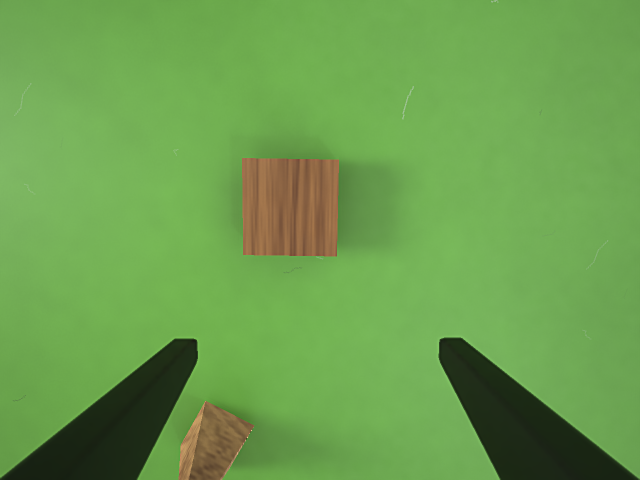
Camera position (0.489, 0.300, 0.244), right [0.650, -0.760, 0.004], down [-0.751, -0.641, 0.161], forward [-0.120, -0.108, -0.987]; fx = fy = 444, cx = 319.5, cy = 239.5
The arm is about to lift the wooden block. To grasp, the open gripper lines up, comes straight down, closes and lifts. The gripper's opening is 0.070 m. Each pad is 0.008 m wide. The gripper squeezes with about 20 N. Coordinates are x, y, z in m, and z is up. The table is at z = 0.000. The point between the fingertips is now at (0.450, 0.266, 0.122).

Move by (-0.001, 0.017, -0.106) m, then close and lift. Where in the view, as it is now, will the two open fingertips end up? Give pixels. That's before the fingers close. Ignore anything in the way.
(224, 248) and (358, 248)

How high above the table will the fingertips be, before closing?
0.016 m

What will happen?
It's held firmly, and lifts cleanly.

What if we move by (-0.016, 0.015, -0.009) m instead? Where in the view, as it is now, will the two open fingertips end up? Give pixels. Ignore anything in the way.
(136, 345) and (361, 345)

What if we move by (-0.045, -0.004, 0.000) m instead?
(116, 464) and (347, 463)
